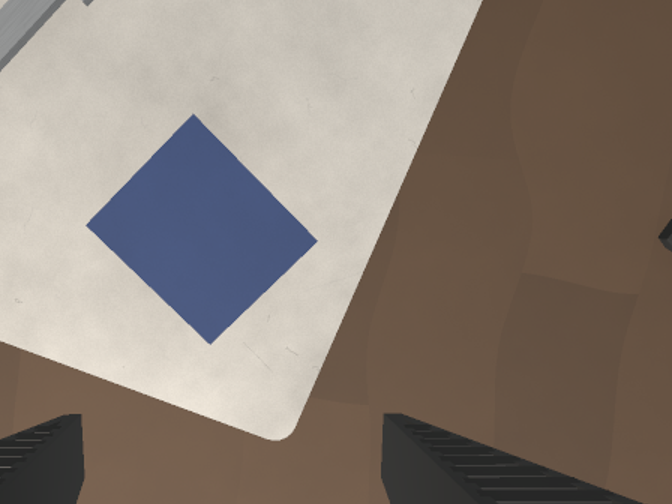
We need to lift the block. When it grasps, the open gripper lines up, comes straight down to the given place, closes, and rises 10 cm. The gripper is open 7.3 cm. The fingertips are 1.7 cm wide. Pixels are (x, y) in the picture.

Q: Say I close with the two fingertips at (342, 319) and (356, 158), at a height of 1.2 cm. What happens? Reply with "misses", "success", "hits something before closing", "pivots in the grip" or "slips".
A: misses
